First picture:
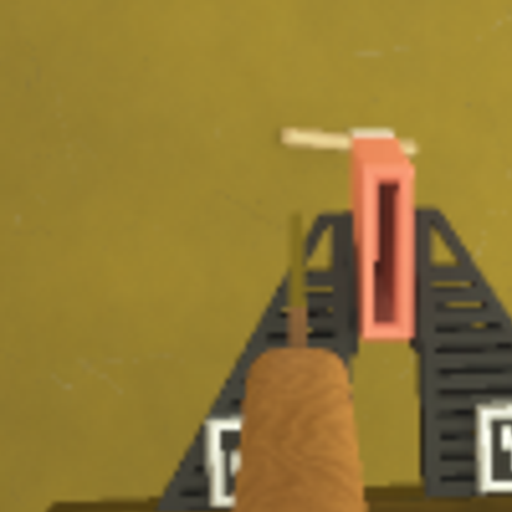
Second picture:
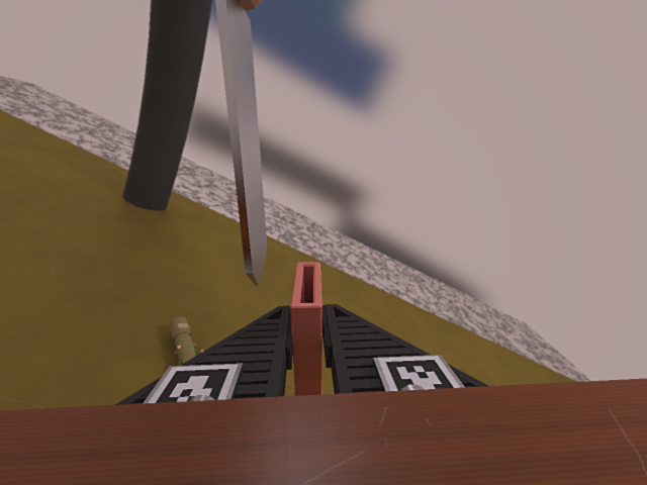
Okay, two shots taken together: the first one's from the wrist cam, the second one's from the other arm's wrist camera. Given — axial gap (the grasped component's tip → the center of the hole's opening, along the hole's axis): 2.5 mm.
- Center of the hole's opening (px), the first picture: (386, 254)
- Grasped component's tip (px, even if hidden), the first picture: (296, 273)
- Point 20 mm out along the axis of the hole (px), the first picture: (394, 279)
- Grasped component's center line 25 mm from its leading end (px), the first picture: (297, 308)
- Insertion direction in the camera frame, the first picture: [-0.08, -0.24, 0.97]
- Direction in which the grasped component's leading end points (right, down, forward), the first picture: [-0.08, -0.24, 0.97]
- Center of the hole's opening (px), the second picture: (307, 280)
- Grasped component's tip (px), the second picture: (259, 278)
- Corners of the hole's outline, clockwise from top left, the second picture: (303, 264), (313, 264), (313, 301), (299, 301)
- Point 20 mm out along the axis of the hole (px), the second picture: (306, 223)
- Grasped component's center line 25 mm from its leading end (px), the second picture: (252, 202)
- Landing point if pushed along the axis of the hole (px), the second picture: (260, 285)
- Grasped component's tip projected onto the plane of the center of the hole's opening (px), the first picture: (296, 270)
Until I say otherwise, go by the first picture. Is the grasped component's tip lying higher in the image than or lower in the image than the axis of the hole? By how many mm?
Lower, 2 mm
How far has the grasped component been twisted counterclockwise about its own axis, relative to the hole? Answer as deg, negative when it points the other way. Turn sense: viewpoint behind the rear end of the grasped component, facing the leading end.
0
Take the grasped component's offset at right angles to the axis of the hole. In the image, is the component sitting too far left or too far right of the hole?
Left
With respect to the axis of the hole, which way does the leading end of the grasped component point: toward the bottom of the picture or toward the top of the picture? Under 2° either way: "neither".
neither
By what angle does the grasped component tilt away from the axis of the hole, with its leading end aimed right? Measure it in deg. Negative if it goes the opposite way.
0
